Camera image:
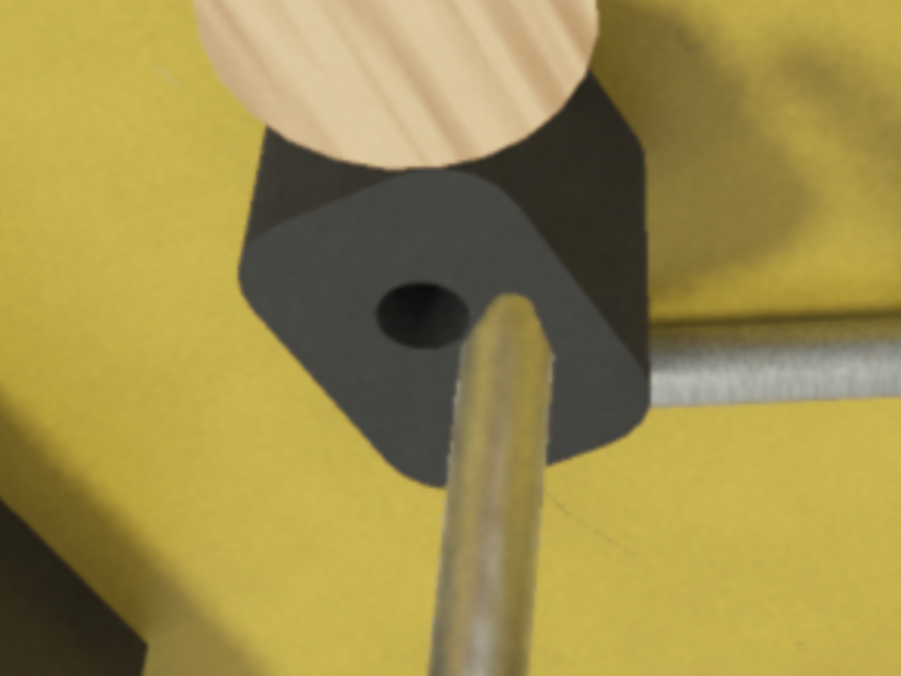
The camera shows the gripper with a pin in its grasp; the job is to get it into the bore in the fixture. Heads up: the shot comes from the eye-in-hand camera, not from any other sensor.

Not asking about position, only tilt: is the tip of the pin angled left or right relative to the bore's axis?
right

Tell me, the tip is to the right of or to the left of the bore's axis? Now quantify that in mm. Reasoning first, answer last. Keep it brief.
Tip at (511, 304), bore at (422, 316)
Gap along the axis ≈ 9.9 mm
Pushed straight in, it lands at (516, 207)
Its miss has a component of 85.4 px right
Scale that way ≈ 13.35 px/mm
Offset = 85.4 / 13.35 = 6.4 mm
Answer: right, 6.4 mm

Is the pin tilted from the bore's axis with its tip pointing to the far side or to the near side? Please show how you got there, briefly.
Tip at (511, 304)
20 mm back along its center line: (486, 581)
If it were straight, that would be at (500, 538)
The difference has a component of 53.9 px to the far side
At about 10.22 px/mm, that's 53.9 / 10.22 = 5.3 mm
Its back end leans asin(5.3 / 20) = 15° that way, so its tip points to the near side
Answer: near side

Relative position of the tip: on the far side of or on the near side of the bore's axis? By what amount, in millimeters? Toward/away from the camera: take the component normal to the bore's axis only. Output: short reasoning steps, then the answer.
Tip at (511, 304), bore at (422, 316)
Gap along the axis ≈ 9.9 mm
Pushed straight in, it lands at (516, 207)
Its miss has a component of 115.1 px to the near side
Scale that way ≈ 9.64 px/mm
Offset = 115.1 / 9.64 = 11.9 mm
Answer: near side, 11.9 mm
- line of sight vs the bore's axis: 46°
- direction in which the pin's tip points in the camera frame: [0.08, -0.77, 0.63]
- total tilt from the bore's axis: 15°
